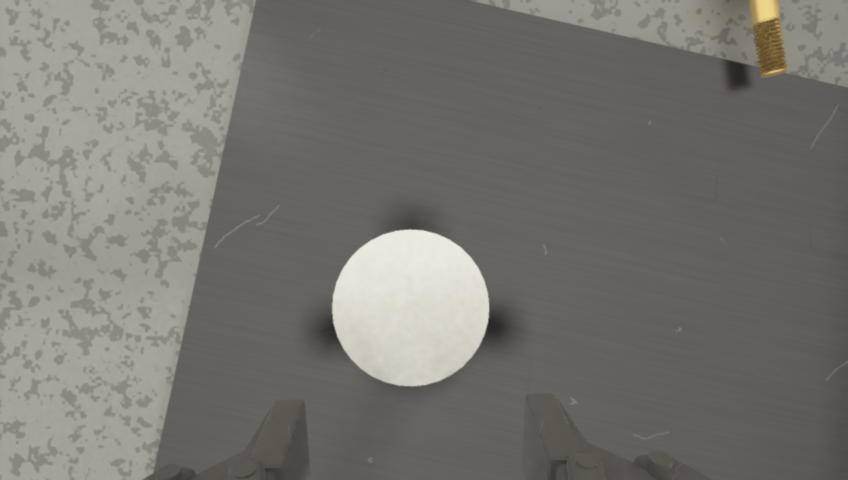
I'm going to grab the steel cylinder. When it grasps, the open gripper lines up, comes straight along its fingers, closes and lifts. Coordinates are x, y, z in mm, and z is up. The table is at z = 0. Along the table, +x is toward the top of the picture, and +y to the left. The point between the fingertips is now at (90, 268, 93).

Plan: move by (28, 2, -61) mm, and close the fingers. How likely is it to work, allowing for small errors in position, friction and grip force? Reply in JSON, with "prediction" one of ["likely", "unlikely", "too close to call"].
{"prediction": "likely"}

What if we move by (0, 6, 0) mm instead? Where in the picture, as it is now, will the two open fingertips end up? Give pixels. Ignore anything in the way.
(285, 438) and (500, 433)

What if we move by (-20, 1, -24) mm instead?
(319, 474) and (503, 469)
